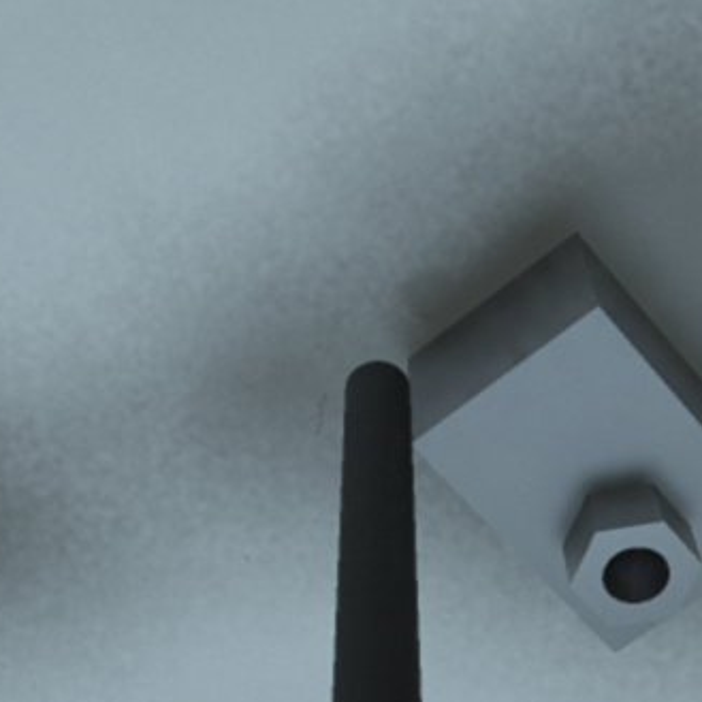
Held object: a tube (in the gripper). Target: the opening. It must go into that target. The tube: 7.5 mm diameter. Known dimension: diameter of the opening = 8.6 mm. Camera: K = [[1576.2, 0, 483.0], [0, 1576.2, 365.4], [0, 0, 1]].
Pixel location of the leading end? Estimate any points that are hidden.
(377, 390)

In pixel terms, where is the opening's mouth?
(636, 575)

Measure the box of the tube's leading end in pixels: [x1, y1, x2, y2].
[345, 360, 410, 418]

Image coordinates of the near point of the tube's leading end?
(372, 361)

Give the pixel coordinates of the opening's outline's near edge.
(633, 547)

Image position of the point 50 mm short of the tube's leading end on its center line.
(377, 659)

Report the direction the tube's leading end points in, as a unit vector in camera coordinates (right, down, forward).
[-0.06, -0.45, 0.89]

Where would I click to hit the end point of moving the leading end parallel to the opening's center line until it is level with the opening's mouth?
(377, 385)

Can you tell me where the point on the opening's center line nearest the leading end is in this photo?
(637, 581)

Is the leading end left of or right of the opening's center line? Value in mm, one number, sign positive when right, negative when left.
-27

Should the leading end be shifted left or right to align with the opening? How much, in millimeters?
Right, 27 mm

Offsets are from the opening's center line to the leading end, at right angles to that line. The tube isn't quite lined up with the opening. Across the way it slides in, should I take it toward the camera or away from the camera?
away
